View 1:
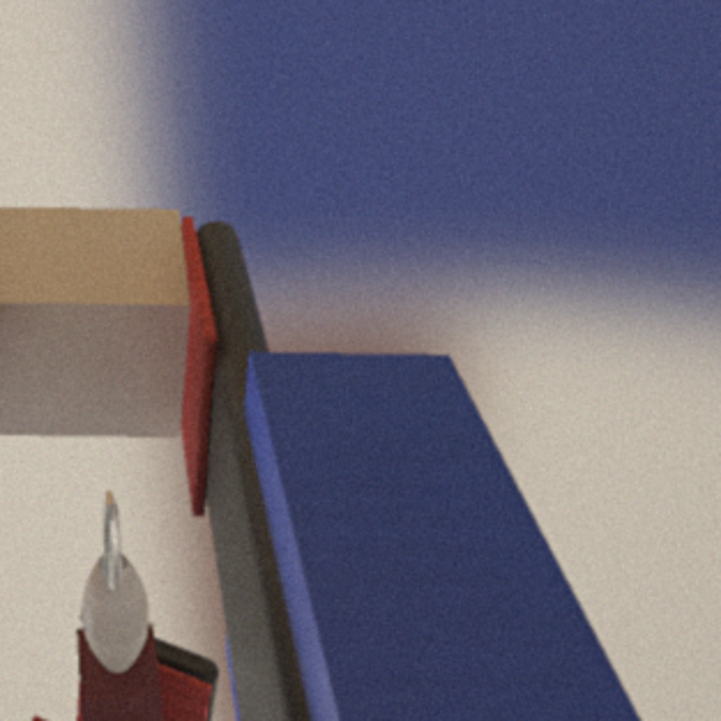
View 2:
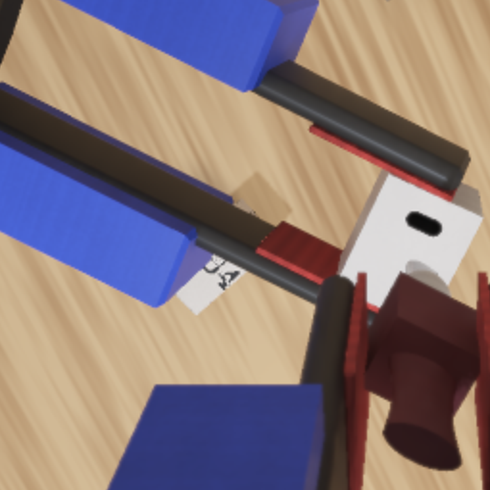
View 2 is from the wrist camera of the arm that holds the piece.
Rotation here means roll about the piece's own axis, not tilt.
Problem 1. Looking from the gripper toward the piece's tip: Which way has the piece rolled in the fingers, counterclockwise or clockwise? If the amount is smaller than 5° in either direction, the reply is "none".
clockwise

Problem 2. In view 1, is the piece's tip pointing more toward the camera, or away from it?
toward
